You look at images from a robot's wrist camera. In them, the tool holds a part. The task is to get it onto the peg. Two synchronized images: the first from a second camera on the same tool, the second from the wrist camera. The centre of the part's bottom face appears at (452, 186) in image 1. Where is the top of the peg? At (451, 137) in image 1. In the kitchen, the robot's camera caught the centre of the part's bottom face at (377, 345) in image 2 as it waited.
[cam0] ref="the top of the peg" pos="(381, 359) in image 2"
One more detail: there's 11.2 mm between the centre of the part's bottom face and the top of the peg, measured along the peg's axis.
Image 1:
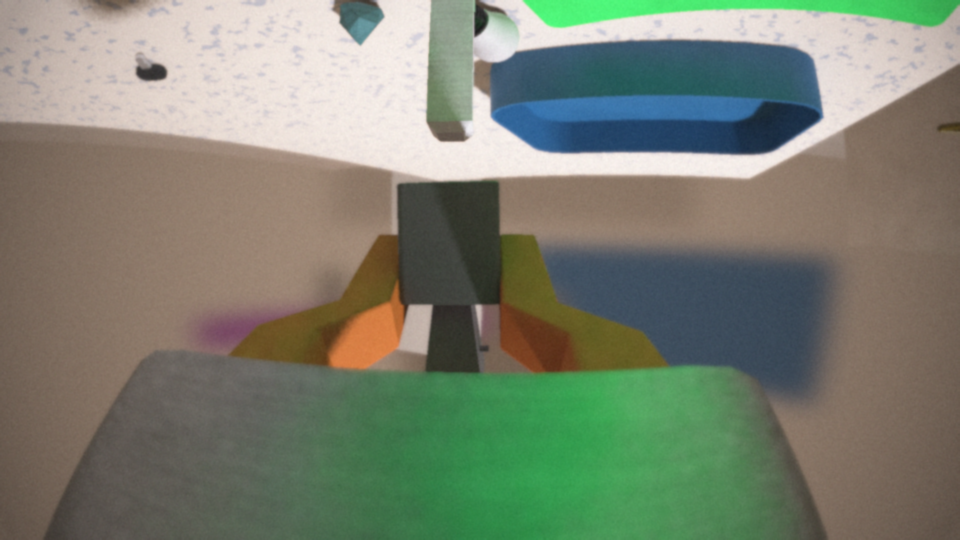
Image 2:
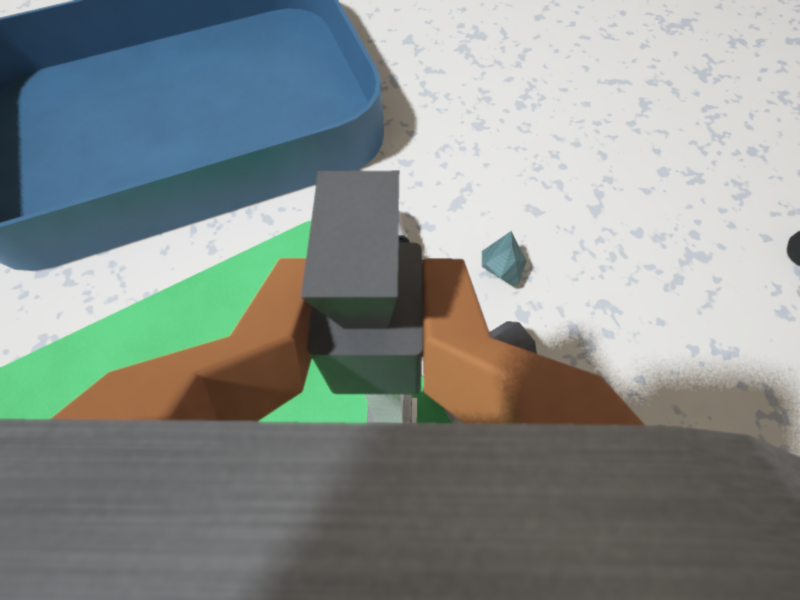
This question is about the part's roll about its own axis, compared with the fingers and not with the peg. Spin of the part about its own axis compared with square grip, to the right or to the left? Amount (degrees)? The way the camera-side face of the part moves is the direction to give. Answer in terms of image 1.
0°

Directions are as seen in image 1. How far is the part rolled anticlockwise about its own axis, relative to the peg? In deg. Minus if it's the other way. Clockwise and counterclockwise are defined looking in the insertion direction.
1

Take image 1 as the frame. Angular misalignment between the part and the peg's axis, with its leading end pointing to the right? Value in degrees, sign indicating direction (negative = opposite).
-1

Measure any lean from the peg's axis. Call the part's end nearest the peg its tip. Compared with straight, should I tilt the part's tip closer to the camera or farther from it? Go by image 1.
Farther from the camera.

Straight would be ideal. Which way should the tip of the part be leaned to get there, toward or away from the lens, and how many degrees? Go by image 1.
Away from the lens, 2°

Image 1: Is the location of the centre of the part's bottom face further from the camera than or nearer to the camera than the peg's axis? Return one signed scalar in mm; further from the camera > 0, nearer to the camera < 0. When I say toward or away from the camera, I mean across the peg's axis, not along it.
-0.4

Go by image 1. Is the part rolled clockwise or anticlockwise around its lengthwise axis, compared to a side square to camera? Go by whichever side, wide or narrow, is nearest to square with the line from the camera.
Anticlockwise

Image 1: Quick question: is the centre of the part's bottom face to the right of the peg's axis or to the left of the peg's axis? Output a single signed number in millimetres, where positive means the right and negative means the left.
0.4
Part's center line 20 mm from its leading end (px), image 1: (453, 275)
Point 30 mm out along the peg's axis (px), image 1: (450, 270)
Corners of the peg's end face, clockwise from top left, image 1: (436, 132), (463, 132), (464, 141), (440, 142)
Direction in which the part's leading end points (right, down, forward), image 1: [-0.01, -0.99, -0.13]
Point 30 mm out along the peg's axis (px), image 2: (373, 309)
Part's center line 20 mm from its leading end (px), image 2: (369, 305)
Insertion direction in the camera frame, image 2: [0.02, 0.44, 0.90]
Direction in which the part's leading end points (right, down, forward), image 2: [0.03, 0.47, 0.88]
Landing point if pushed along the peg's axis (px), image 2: (380, 360)
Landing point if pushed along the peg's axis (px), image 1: (452, 137)

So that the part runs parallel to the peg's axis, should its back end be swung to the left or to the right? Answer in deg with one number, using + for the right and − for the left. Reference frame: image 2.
0

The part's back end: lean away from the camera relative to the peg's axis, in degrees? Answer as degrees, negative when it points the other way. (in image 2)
2

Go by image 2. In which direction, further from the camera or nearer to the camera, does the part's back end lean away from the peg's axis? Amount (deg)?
2° further

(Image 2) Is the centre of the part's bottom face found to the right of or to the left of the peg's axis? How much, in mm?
0.5 mm left

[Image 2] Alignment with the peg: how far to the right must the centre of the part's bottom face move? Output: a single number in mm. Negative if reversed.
0.5
